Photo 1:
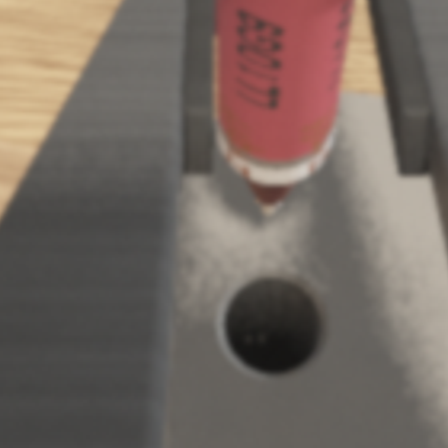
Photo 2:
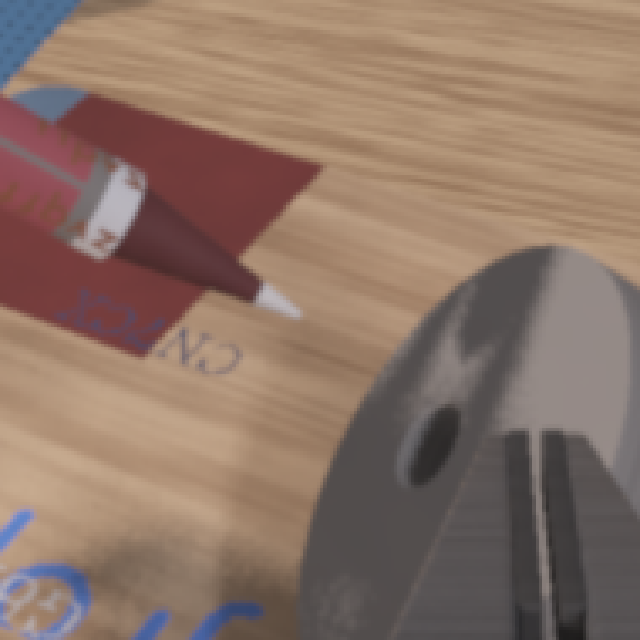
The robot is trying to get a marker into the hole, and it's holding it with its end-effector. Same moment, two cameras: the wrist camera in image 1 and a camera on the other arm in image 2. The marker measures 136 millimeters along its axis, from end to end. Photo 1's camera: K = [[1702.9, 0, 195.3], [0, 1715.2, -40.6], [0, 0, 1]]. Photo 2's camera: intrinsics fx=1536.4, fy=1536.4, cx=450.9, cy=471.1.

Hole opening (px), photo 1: (272, 323)
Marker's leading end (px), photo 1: (268, 209)
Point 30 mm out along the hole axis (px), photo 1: (285, 266)
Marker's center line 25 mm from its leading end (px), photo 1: (273, 144)
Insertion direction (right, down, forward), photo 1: [-0.01, 0.44, 0.90]
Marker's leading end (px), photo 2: (298, 315)
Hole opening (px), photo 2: (428, 442)
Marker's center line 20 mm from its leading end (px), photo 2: (184, 252)
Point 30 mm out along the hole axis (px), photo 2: (271, 360)
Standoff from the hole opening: 28.6 mm
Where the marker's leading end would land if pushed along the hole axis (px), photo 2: (445, 396)
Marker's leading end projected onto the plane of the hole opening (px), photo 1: (258, 270)

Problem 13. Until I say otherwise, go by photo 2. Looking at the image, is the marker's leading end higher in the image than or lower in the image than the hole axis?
Higher

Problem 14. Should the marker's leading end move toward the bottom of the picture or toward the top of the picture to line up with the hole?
Down

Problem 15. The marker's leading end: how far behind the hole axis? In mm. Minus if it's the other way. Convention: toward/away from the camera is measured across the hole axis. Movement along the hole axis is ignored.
2.4

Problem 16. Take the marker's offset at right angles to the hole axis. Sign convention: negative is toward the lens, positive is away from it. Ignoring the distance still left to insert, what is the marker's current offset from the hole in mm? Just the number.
2.4

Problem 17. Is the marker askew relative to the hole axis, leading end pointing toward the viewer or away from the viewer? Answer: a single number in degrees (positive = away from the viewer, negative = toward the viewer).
-2

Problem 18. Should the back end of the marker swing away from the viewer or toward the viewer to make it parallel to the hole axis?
Toward

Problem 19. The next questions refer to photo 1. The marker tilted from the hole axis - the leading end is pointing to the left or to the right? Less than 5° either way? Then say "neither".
neither
